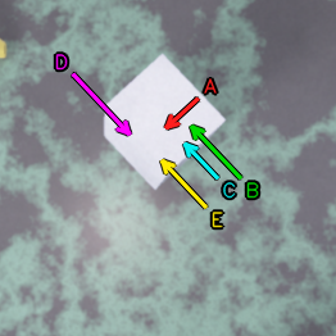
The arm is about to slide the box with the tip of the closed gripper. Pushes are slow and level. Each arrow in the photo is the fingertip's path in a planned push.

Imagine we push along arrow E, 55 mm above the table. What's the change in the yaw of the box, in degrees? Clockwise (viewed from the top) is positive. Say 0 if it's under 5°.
8
